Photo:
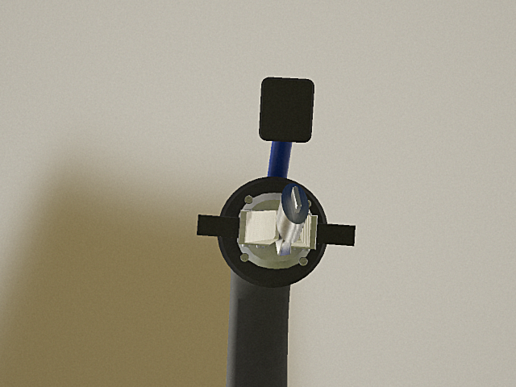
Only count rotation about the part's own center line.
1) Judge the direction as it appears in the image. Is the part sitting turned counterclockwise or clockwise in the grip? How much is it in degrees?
14 deg counterclockwise
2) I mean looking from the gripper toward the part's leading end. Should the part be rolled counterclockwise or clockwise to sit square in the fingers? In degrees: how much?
14 deg counterclockwise
